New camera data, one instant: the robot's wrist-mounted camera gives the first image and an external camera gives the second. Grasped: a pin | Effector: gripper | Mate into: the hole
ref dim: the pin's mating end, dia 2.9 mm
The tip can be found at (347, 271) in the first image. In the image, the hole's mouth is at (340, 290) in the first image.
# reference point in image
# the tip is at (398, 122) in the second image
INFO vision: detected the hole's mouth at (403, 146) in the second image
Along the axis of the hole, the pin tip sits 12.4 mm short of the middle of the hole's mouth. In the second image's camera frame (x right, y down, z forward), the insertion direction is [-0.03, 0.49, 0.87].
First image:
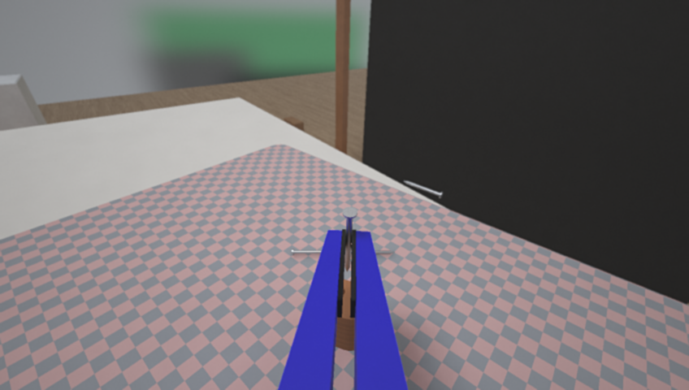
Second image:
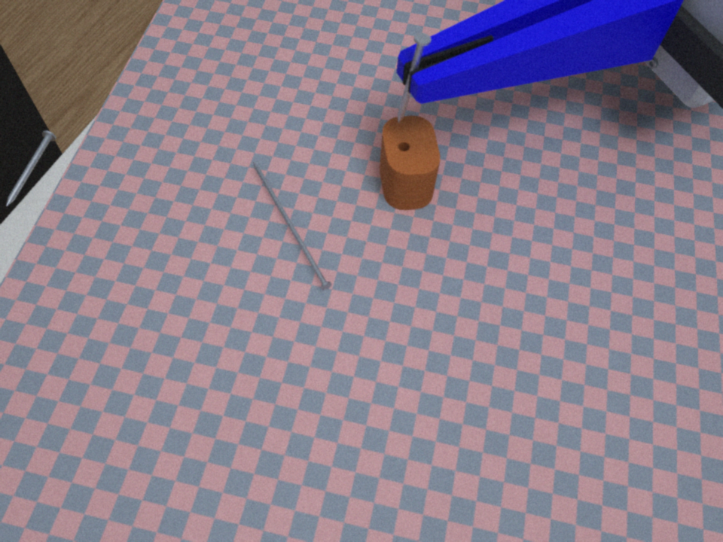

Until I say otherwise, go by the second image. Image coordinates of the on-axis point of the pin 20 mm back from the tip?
(409, 85)

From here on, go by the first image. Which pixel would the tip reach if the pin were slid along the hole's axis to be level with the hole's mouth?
(346, 288)

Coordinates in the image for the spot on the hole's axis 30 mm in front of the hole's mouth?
(341, 247)

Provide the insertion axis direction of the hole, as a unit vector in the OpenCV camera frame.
[-0.02, 0.85, 0.52]

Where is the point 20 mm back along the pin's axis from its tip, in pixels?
(348, 246)

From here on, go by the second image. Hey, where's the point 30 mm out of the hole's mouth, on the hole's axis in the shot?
(410, 95)

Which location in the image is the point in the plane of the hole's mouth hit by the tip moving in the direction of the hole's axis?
(396, 142)

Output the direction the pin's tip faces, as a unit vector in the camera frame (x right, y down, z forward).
[-0.16, 0.55, 0.82]

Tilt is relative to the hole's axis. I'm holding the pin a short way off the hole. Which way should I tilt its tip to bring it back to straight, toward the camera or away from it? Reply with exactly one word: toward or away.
away

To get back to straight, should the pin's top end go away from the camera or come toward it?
Toward

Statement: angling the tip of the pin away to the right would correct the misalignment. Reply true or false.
true

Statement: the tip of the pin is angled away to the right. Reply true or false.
false

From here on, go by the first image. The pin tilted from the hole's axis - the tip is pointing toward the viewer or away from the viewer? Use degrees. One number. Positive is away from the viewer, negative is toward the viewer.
9

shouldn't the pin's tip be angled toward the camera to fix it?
yes
